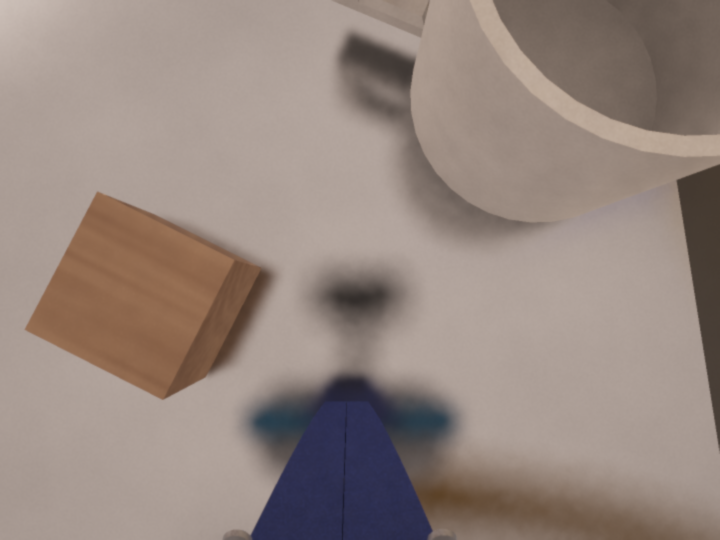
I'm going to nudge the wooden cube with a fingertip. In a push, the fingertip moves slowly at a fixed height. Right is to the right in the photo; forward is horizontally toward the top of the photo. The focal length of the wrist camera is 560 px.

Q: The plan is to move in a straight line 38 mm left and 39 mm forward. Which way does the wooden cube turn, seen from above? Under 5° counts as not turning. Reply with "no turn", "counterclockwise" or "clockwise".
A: counterclockwise
